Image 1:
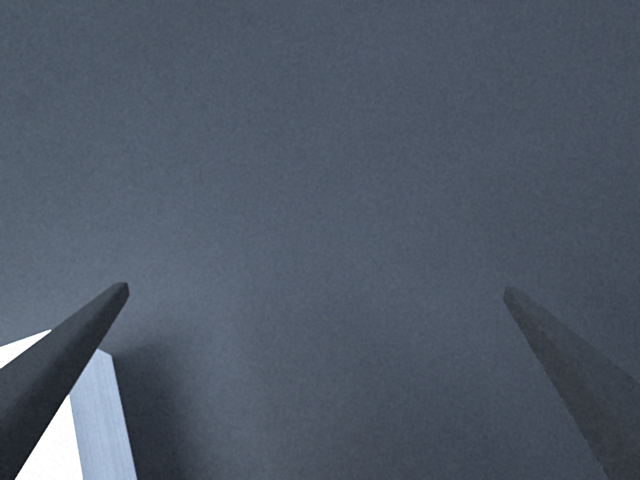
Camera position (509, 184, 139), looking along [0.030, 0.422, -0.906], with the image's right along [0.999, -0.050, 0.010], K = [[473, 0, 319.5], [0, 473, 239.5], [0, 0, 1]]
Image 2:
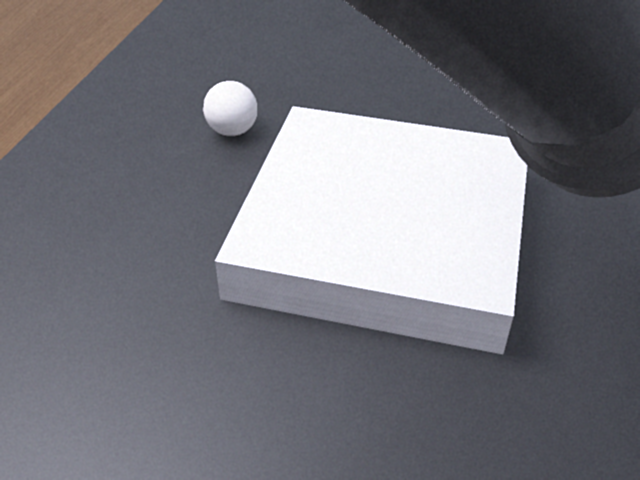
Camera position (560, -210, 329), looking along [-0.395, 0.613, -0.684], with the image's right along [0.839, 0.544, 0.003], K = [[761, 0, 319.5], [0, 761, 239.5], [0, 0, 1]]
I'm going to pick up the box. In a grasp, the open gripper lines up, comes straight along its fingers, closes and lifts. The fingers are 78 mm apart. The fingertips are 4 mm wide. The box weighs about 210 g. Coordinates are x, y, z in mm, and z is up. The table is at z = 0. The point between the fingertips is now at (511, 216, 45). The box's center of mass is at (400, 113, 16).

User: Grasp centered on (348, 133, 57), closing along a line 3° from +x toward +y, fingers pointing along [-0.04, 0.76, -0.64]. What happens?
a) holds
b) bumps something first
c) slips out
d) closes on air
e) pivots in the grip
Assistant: d
